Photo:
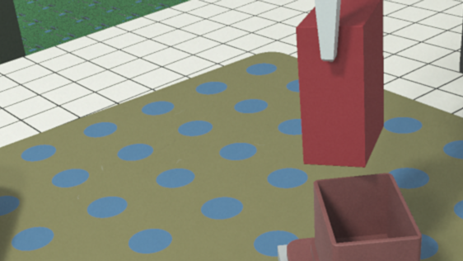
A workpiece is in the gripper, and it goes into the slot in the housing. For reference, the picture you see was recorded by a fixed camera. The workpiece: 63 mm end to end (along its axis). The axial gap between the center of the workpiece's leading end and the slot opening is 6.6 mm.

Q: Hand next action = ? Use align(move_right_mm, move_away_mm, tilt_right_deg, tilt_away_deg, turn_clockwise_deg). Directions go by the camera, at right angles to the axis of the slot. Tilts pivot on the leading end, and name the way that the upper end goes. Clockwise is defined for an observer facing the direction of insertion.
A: align(8.5, -43.8, 2, -3, -23)
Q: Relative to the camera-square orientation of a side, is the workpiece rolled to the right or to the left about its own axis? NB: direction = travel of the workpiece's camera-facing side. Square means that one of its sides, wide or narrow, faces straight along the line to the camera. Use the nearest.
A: left
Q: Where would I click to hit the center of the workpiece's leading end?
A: (345, 144)
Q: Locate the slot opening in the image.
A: (364, 206)
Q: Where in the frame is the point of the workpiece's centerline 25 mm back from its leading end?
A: (343, 94)
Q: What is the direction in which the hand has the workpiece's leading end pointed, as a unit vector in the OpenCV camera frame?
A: [0.13, 0.87, 0.48]
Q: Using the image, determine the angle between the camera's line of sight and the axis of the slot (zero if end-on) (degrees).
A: 58.2
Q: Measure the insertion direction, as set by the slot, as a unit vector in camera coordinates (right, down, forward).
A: [0.11, 0.84, 0.53]
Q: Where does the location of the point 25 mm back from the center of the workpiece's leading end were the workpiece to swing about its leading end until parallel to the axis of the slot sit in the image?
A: (345, 95)
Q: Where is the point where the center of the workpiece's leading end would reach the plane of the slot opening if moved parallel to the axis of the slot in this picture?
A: (345, 157)
